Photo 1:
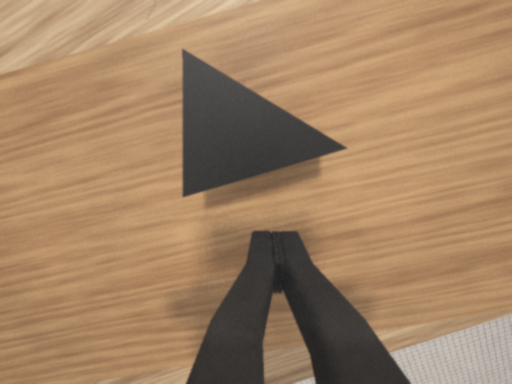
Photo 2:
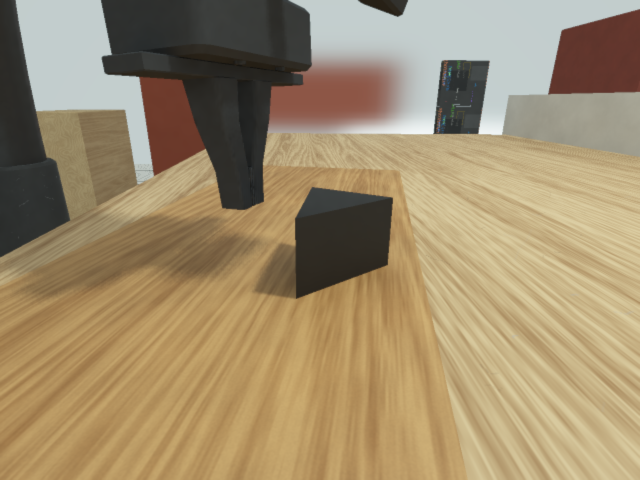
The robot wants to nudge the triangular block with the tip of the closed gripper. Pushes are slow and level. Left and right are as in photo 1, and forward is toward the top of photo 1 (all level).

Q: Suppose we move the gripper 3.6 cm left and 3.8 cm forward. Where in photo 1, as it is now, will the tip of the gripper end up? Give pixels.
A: (182, 158)

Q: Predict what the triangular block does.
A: It slides, and turns clockwise by about 40° (seen from above).
